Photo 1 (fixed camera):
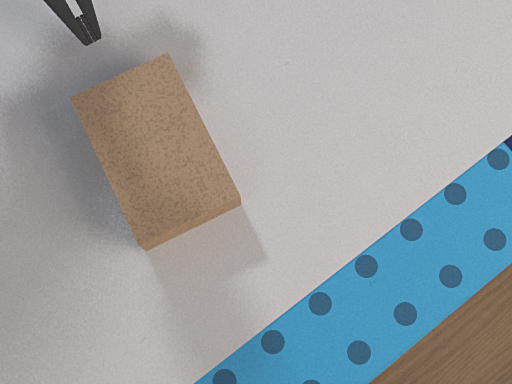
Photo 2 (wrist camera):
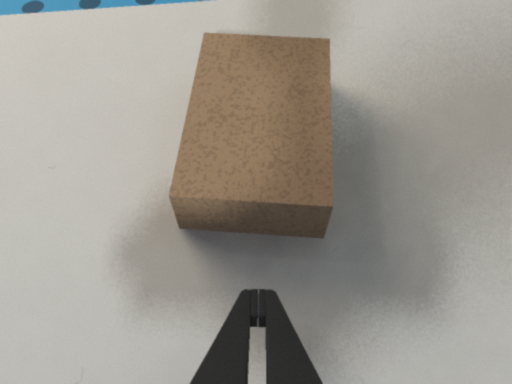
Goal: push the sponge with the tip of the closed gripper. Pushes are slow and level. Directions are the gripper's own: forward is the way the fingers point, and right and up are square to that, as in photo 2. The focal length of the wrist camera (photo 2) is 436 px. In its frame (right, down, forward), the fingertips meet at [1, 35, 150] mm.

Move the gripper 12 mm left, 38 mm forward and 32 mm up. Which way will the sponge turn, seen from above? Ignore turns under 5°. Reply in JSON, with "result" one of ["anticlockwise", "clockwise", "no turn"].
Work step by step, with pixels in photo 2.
The push goes from [258, 294] to [230, 174].
In photo 2, it goes mostly up.
The center of mass is at [259, 127].
The push's line passes left of the center of mass.
Pushing up, left of the center of mass, turns it clockwise.
Answer: {"result": "clockwise"}
